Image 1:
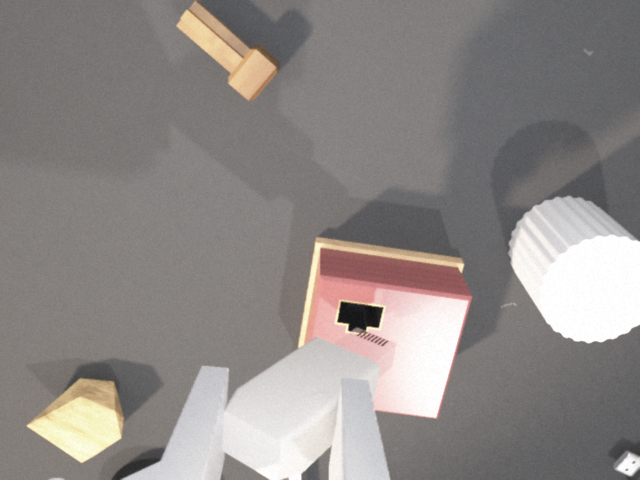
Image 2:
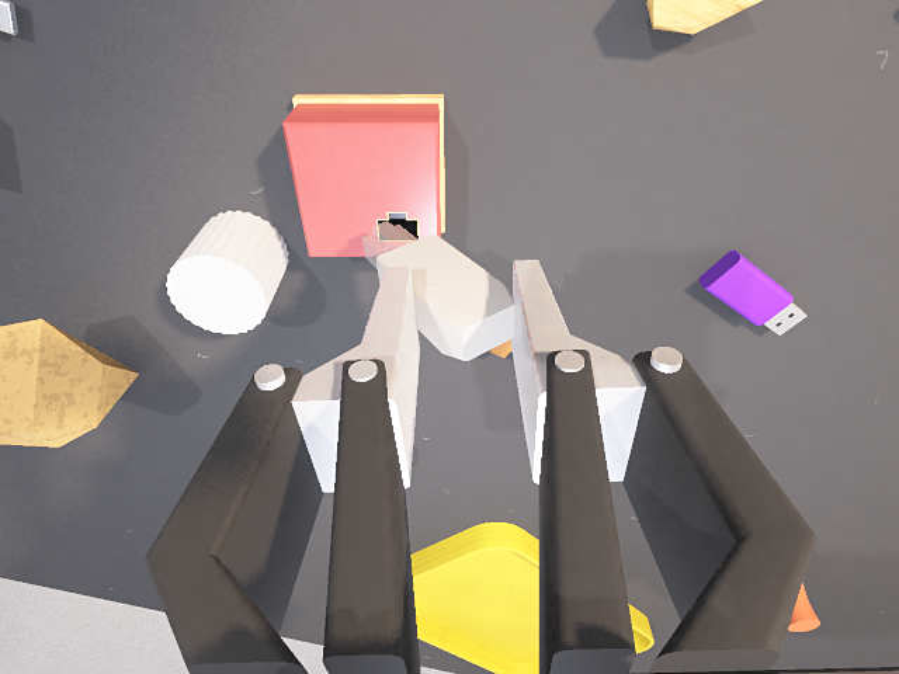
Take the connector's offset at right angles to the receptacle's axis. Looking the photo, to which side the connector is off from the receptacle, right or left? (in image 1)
Right

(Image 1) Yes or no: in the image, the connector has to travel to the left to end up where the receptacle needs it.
Yes

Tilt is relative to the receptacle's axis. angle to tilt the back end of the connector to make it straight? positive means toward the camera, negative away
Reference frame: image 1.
-10°

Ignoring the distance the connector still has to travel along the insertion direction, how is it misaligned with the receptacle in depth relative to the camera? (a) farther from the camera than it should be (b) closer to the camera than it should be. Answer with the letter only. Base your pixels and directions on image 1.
a

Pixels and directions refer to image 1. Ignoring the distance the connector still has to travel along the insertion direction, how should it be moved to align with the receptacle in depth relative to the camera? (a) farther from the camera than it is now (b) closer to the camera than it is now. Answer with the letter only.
b

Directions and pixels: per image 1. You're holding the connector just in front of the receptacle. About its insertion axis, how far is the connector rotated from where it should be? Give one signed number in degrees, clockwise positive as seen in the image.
-3°

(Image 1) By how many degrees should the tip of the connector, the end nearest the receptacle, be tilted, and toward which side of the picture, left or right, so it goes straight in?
32° to the left
